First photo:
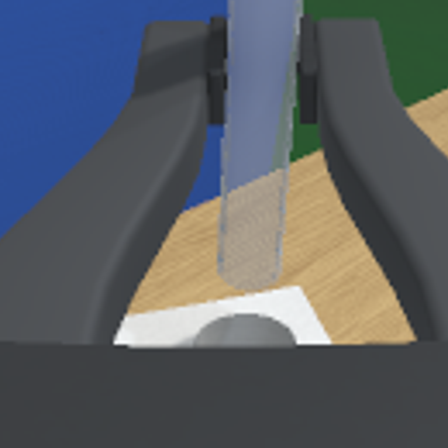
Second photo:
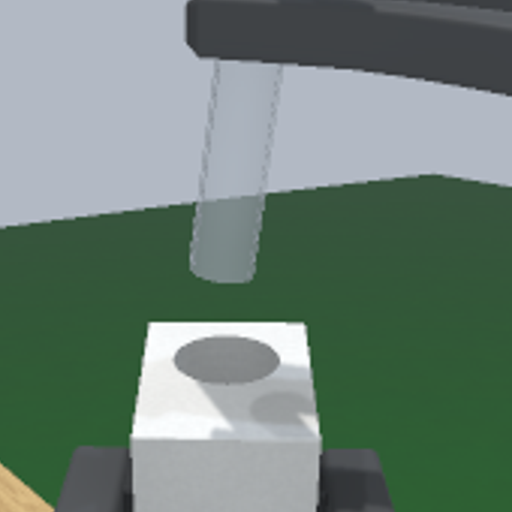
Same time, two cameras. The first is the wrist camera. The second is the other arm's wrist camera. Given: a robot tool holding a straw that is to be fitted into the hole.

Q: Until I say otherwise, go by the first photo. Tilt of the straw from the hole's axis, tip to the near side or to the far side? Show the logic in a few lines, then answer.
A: If it were straight, the straw would be seen about 54° from end-on
It's seen about 48° from end-on
Its tail end leans 54 - 48 = 6° to the near side, so its tip points to the far side
=> far side
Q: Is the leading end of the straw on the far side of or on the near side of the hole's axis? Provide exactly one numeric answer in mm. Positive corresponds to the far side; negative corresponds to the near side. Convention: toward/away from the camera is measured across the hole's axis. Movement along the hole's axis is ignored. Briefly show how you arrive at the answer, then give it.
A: The first photo: tip at (248, 269), hole at (244, 344)
The second photo: tip at (221, 270), hole at (226, 359)
Let g be the gap along the axis, d the offset away from the first photo's camera, and s the offset to the right in the first photo
s ≈ 0.7 mm
In the first photo it looks 9.5 mm out along the axis: 0.77 g + 0.64 d = 9.5
In the second photo it looks -0.8 mm across the axis (right is positive): -0.96 d + 0.27 s = -0.8
Solving: g = 11.5 mm, d = 1.0 mm
=> 1.0
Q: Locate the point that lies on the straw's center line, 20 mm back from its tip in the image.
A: (256, 141)
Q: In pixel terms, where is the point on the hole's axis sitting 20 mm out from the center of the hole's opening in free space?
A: (242, 217)
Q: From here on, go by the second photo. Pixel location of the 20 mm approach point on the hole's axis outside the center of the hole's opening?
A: (228, 206)
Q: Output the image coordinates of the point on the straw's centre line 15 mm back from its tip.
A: (237, 151)
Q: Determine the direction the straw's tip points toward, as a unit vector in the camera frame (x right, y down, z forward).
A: [-0.13, 0.92, 0.36]
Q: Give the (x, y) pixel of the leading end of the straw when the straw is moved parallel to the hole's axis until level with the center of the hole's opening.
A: (220, 355)
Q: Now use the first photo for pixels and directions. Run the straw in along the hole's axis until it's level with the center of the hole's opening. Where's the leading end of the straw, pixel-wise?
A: (249, 339)
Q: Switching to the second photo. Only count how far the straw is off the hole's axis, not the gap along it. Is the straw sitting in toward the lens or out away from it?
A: out
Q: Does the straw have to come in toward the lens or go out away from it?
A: in
